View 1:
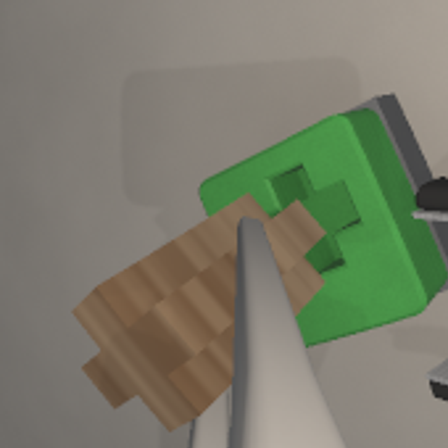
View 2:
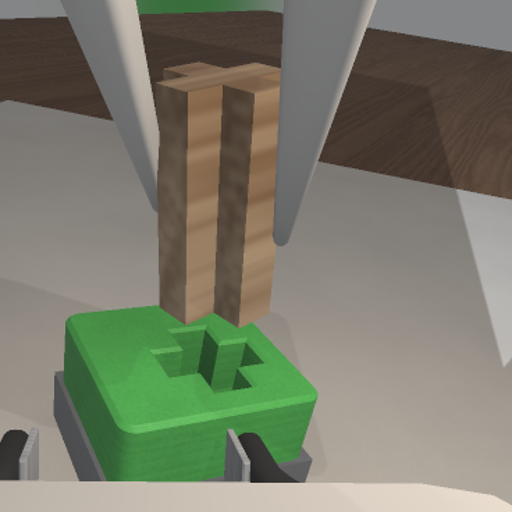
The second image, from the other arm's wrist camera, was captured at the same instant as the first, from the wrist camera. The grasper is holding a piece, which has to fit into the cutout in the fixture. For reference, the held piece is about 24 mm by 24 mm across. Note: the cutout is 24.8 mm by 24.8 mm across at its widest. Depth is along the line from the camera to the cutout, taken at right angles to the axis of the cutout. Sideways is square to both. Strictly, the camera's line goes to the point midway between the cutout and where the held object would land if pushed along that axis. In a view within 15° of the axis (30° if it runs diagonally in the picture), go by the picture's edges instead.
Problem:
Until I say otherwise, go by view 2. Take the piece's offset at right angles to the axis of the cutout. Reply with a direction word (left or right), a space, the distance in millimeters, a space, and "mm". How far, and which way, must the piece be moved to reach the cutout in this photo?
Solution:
right 1 mm

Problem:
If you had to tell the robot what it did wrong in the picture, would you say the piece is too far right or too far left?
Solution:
I'd say it's too far left.

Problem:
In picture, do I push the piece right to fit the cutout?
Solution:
Yes

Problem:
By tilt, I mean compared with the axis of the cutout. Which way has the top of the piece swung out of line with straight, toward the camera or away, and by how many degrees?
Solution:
Toward the camera, 4°

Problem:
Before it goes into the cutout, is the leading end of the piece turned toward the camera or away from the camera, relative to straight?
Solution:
away

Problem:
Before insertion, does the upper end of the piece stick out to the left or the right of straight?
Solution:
left

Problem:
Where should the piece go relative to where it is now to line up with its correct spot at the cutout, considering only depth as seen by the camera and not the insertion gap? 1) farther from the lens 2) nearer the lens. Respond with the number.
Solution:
1

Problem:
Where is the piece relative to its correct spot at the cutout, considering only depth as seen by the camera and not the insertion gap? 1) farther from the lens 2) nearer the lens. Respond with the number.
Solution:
2

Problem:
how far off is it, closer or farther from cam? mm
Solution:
closer, 1 mm

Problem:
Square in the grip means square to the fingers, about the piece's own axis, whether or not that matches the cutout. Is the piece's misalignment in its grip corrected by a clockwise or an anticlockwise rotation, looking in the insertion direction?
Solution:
Anticlockwise

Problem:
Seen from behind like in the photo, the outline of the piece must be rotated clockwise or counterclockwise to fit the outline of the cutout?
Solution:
clockwise

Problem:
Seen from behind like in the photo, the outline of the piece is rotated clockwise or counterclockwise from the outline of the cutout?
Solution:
counterclockwise

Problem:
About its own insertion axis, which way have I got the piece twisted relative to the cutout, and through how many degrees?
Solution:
Counterclockwise, through 16 degrees.
